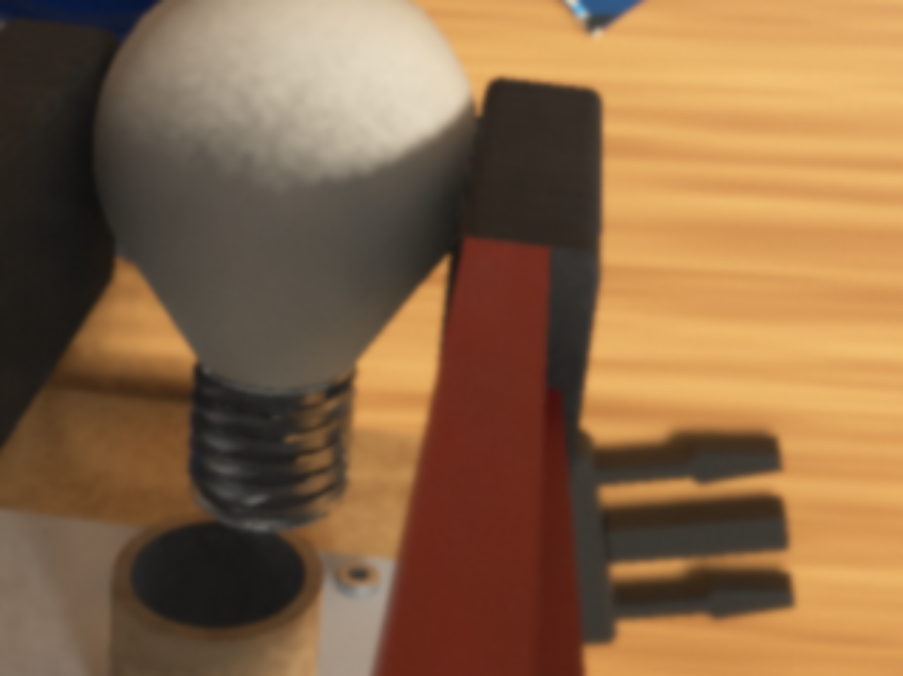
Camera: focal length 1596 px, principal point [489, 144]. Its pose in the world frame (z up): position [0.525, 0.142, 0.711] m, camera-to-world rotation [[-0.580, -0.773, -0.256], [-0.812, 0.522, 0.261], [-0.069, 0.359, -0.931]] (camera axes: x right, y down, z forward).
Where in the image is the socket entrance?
[218, 572]

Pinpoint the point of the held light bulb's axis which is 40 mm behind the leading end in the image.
[295, 48]

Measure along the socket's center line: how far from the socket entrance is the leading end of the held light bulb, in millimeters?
6 mm

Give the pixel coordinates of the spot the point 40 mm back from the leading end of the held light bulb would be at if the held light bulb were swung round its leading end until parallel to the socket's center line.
[295, 48]

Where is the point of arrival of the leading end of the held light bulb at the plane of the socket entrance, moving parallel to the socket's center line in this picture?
[264, 549]

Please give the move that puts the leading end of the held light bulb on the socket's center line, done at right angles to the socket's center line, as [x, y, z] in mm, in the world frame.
[2.1, 2.4, 3.9]

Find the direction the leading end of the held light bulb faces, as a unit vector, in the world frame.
[-0.75, 0.66, 0.00]

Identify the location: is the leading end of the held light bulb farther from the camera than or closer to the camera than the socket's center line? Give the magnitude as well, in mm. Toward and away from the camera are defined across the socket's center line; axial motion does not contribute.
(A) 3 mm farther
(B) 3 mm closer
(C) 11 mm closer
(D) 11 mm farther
A

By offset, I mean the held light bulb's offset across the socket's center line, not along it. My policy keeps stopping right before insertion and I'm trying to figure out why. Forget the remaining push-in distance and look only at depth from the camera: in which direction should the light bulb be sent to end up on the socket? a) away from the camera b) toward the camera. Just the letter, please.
b

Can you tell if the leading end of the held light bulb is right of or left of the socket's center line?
Right

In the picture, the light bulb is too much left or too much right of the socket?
Too much right

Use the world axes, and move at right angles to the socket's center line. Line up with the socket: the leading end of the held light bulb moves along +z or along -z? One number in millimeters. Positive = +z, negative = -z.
4
